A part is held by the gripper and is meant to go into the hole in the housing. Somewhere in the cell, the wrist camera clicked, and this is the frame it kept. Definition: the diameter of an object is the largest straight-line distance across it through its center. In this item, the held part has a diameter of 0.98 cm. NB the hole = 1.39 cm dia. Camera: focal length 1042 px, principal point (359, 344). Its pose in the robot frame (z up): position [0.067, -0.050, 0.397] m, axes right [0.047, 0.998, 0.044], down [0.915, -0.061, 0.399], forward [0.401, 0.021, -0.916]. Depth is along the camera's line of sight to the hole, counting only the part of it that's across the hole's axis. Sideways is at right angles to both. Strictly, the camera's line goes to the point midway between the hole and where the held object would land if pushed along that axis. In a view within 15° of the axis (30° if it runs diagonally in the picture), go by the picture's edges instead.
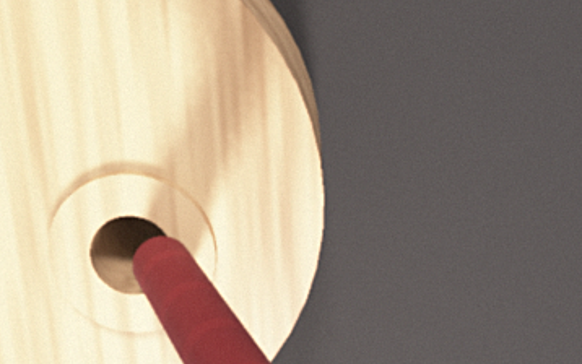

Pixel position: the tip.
(162, 264)
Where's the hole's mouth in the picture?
(132, 255)
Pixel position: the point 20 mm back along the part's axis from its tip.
(189, 307)
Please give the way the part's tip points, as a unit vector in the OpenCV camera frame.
[-0.37, -0.39, 0.85]
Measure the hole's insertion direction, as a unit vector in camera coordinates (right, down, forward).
[-0.04, -0.40, 0.92]
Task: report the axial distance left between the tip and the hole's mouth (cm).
0.17
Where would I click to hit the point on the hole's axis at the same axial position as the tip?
(130, 259)
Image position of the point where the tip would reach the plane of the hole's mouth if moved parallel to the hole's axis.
(163, 261)
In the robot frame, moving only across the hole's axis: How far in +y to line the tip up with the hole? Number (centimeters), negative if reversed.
-0.50
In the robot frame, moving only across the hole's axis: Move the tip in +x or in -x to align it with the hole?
-x
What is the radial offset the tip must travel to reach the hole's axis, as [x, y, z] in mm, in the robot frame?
[-1.3, -5.0, 0.0]
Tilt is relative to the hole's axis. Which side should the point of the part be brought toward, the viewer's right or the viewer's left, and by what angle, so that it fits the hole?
The viewer's right, 17°
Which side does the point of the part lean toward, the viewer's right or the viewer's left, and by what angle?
The viewer's left, 17°
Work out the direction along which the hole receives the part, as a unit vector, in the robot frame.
[0.00, 0.00, -1.00]
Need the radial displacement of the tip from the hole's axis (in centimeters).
0.52
